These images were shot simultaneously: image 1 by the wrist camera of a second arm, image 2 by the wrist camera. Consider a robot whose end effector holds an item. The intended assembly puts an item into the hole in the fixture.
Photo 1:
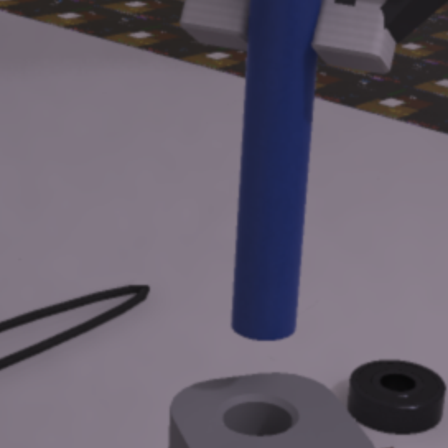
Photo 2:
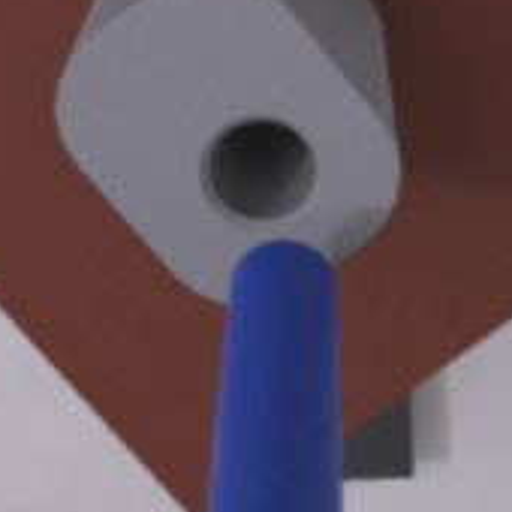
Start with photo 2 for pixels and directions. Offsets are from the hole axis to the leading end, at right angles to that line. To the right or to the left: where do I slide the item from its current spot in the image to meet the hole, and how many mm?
To the left, 2.6 mm

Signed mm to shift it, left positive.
2.6 mm

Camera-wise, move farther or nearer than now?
Nearer

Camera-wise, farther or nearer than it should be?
Farther
